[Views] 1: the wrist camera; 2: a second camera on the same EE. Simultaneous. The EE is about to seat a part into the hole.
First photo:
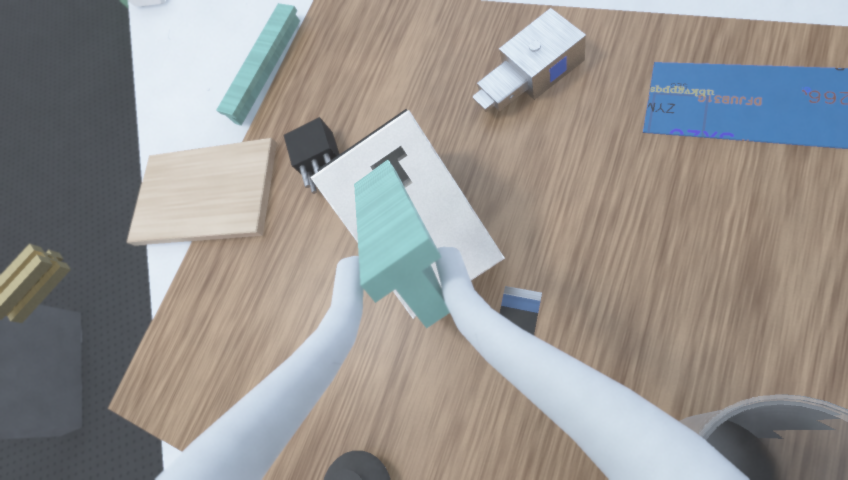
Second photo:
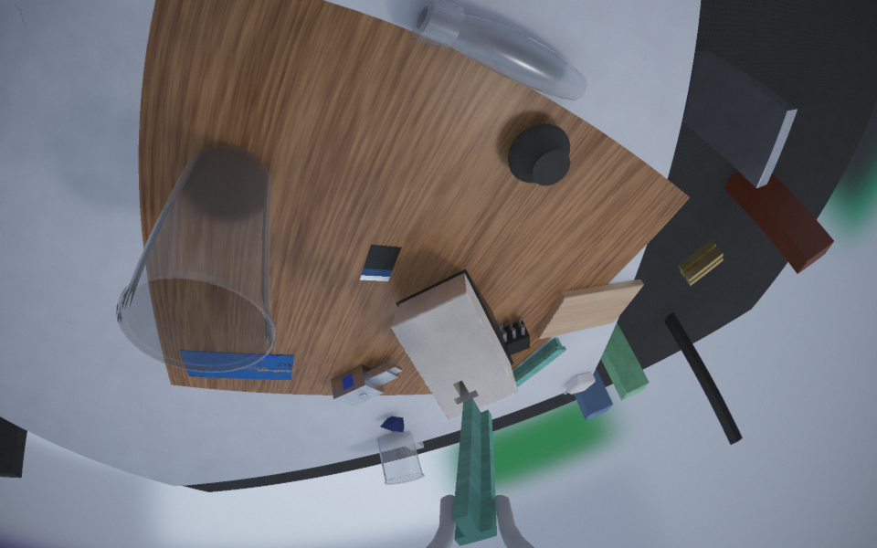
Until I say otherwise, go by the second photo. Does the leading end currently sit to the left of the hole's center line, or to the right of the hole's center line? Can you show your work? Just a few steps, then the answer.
Leading end at [473, 410], hole at [462, 391]
Gap along the axis ≈ 24.4 mm
Pushed straight in, it lands at [472, 386]
Its miss has a component of 9.6 px right
Scale that way ≈ 1.63 px/mm
Offset = 9.6 / 1.63 = 5.9 mm
Final answer: right

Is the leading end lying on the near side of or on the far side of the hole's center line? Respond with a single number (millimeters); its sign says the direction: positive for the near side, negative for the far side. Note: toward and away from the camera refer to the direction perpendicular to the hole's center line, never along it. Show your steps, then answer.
Leading end at [473, 410], hole at [462, 391]
Gap along the axis ≈ 24.4 mm
Pushed straight in, it lands at [472, 386]
Its miss has a component of 4.2 px to the near side
Scale that way ≈ 1.33 px/mm
Offset = 4.2 / 1.33 = 3.2 mm
Final answer: 3.2

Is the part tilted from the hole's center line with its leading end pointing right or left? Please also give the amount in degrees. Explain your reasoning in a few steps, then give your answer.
Leading end at [473, 410]
50 mm back along its center line: [472, 465]
If it were straight, that would be at [478, 475]
The difference has a component of 6.0 px left
At about 2.27 px/mm, that's 6.0 / 2.27 = 2.6 mm
Its back end leans asin(2.6 / 50) = 3° that way, so its leading end points right
Final answer: 3° right

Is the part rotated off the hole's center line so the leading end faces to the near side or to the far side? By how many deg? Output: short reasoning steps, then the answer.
If it were straight, the part would be seen about 37° from end-on
It's seen about 30° from end-on
Its back end leans 37 - 30 = 7° to the near side, so its leading end points to the far side
Final answer: 7° to the far side

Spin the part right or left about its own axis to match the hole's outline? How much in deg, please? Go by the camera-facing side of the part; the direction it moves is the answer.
1° right
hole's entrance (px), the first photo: [396, 171]
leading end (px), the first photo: [383, 188]
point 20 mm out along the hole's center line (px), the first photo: [397, 175]
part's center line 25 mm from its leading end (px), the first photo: [388, 205]
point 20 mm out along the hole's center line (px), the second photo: [463, 410]
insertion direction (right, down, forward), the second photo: [0.04, -0.28, 0.96]
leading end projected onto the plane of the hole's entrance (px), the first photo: [383, 182]

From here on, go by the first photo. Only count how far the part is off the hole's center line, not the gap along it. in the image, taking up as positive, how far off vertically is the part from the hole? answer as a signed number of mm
-4.2 mm

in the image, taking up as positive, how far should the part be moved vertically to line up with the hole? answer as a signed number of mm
+4.2 mm
